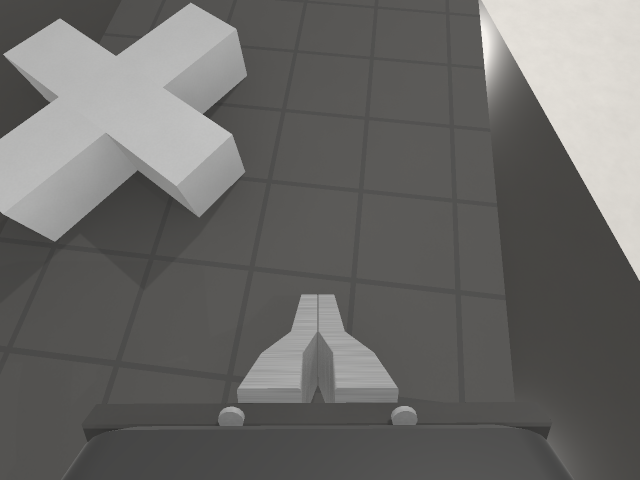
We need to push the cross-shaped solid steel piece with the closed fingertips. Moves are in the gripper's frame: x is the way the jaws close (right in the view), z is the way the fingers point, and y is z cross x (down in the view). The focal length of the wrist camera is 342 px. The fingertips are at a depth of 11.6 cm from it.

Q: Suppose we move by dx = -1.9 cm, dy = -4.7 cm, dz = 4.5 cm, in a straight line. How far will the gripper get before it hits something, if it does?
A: All the way

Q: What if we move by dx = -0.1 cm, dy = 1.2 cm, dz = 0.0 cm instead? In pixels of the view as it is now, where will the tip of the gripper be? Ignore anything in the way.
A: (313, 347)

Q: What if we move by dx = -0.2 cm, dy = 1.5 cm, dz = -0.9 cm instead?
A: (312, 374)

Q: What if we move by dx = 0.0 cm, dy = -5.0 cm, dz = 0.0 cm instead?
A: (317, 172)

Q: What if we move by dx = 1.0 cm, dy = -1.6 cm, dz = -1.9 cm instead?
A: (353, 308)

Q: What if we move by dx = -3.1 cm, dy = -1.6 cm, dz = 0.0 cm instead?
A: (221, 279)
